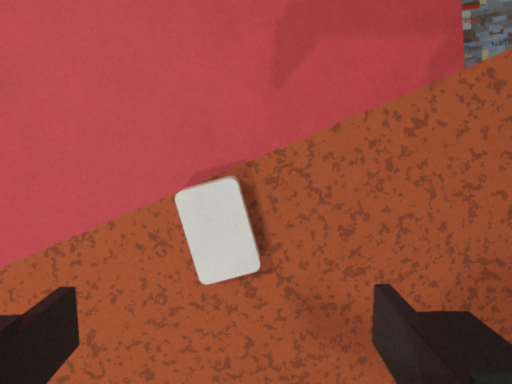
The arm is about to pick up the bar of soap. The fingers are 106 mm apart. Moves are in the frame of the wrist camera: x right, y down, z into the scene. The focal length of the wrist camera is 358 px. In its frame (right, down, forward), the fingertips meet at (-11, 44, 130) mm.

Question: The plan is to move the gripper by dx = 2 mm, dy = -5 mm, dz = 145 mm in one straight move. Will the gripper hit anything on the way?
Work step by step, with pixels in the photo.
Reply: Path of the gripper's tip: (225, 313) to (244, 243)
Height above the table: 185 mm to 41 mm
Nothing is in the way.
Answer: No.
